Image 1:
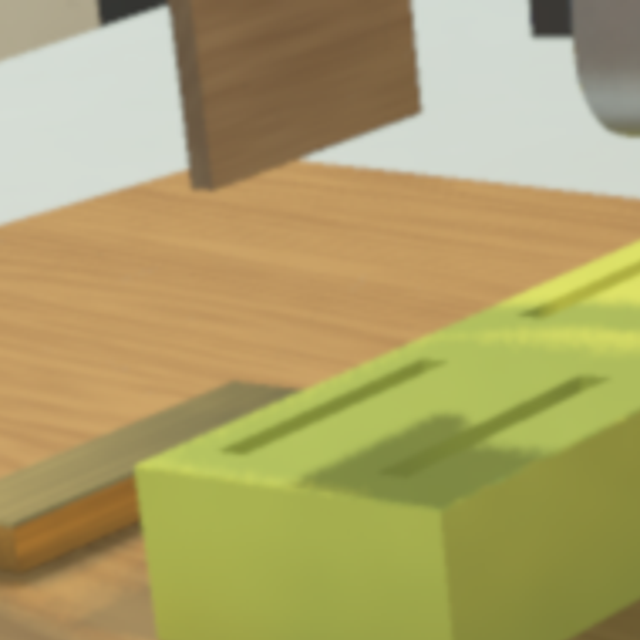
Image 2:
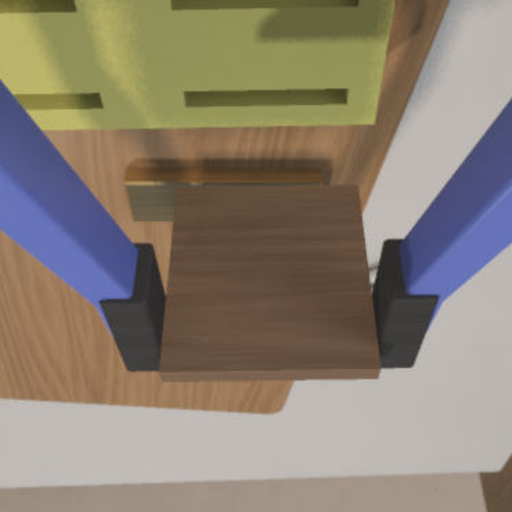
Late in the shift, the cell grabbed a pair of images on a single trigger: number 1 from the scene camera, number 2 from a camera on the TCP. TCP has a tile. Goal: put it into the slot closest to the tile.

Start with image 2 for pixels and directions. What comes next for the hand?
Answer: It's lined up and straight, so push it straight in.
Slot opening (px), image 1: (336, 405)
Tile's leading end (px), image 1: (310, 151)
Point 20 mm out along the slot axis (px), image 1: (321, 271)
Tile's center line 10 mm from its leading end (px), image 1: (302, 79)
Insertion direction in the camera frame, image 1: [0.15, 0.91, 0.39]
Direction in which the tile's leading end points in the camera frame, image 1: [0.15, 0.91, 0.39]
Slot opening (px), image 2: (266, 98)
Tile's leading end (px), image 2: (267, 191)
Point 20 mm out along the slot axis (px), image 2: (266, 145)
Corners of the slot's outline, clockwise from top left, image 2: (183, 91), (348, 88), (347, 104), (185, 107)
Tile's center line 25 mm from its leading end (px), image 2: (268, 269)
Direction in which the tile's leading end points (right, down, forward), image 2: [-0.01, -0.84, 0.54]
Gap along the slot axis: 37.3 mm
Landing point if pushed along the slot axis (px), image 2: (266, 97)
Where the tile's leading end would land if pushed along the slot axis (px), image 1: (337, 405)
